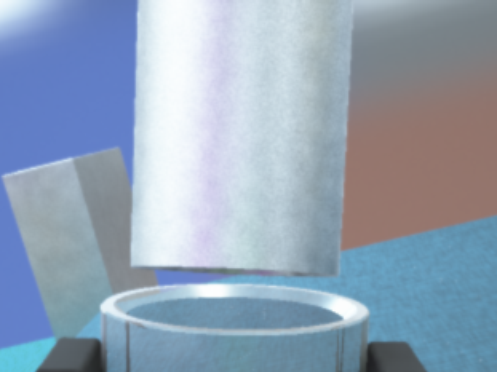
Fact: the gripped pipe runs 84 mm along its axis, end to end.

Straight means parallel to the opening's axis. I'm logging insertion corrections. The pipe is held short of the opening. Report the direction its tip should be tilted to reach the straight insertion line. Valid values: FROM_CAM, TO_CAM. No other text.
FROM_CAM
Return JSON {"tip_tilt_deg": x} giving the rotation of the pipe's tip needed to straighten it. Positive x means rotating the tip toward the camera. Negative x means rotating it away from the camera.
{"tip_tilt_deg": -10}
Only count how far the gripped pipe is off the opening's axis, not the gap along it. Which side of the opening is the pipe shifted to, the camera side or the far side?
The camera side, 6.7 mm.
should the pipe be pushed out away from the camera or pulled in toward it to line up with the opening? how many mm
pushed out away from the camera, 6.7 mm
